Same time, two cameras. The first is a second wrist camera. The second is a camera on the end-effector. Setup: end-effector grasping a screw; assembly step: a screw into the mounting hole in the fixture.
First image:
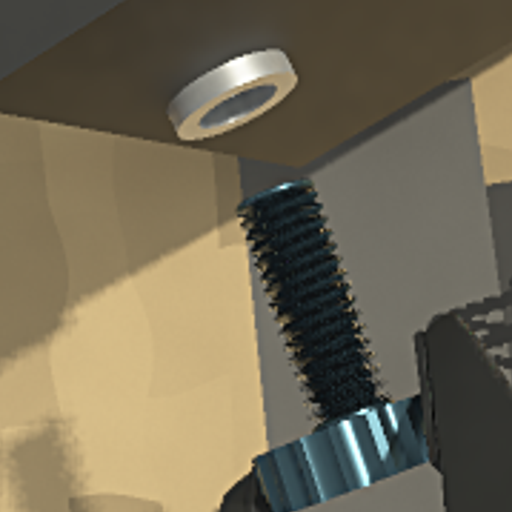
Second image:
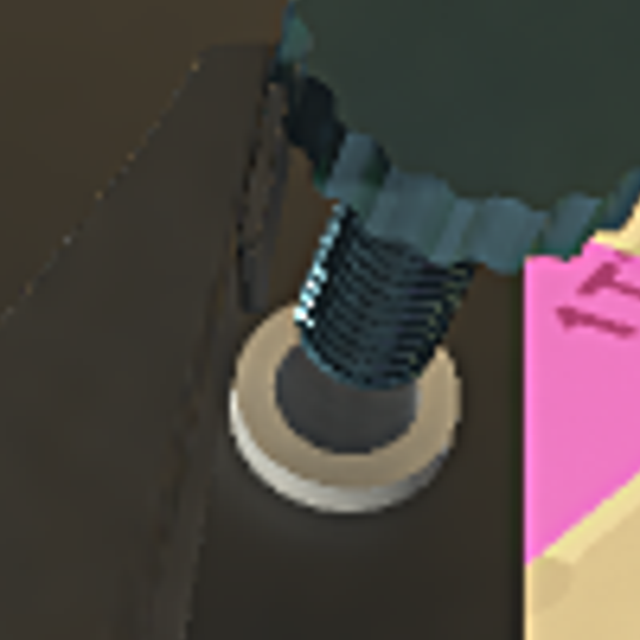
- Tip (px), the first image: (274, 194)
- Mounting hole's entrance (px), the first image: (238, 106)
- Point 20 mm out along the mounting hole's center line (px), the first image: (313, 256)
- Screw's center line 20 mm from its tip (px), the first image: (333, 362)
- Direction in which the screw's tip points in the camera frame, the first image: [-0.34, -0.90, 0.27]
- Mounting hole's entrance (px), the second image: (347, 390)
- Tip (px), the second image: (365, 329)
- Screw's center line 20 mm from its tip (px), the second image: (441, 161)
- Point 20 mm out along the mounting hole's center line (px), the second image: (379, 230)
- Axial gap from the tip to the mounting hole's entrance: 11.9 mm
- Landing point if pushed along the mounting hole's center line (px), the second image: (347, 421)
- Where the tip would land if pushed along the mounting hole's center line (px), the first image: (229, 104)
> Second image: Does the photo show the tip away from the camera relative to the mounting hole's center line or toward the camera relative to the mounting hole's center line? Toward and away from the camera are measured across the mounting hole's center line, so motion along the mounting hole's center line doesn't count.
Toward
